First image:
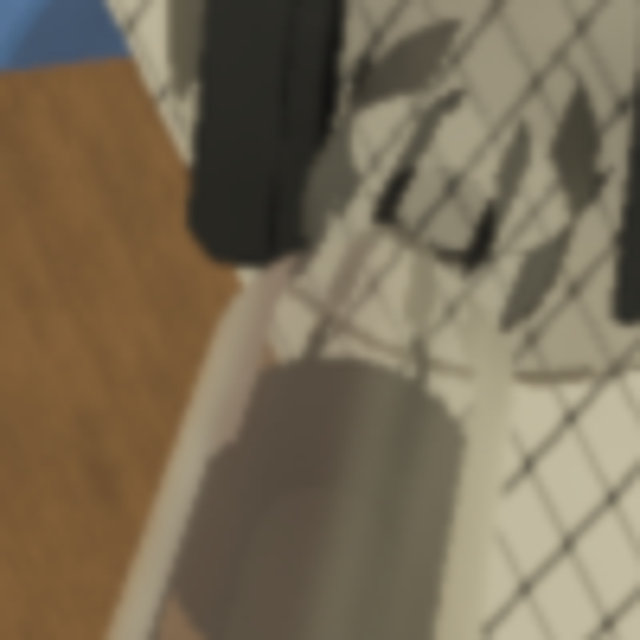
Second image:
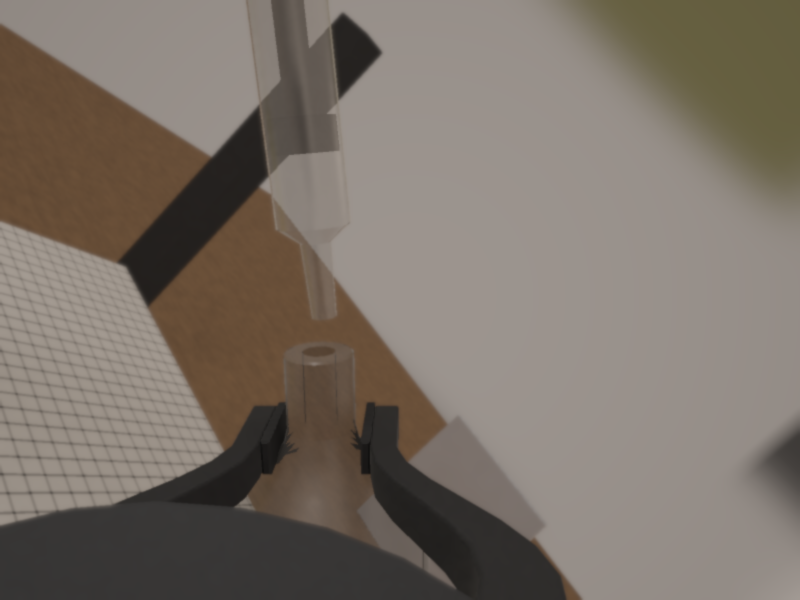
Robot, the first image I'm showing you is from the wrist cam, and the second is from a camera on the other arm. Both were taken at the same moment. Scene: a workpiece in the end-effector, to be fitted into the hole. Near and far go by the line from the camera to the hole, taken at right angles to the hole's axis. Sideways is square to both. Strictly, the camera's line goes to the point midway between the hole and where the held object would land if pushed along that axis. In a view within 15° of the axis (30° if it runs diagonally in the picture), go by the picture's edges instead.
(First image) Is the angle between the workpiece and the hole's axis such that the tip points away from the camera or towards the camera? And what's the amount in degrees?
2 deg away
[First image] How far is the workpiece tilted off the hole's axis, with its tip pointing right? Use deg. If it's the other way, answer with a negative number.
-4
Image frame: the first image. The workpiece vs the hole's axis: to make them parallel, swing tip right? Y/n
yes
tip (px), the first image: [388, 268]
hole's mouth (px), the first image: [434, 225]
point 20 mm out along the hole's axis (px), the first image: [367, 363]
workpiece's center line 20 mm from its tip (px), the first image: [353, 416]
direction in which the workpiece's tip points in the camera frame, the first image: [0.00, -0.30, 0.95]
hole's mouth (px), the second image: [318, 351]
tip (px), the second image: [324, 316]
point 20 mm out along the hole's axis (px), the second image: [315, 243]
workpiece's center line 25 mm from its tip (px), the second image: [308, 177]
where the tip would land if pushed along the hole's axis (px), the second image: [325, 351]
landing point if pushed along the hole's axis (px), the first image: [409, 226]
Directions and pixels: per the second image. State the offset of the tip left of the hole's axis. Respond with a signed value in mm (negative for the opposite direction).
-1.2
